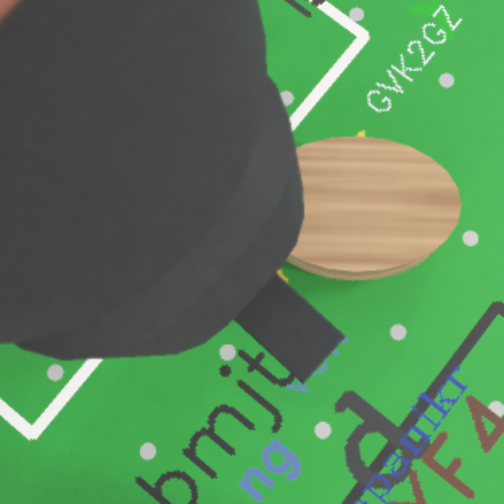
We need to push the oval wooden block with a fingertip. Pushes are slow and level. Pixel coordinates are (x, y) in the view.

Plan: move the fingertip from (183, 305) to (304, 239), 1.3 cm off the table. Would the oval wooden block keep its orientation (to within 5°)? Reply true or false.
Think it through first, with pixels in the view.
In the view, it goes mostly right.
The center of mass is at (354, 212).
The push's line passes through the center of mass.
Pushing right, through the center of mass, slides it with almost no turn.
Answer: true
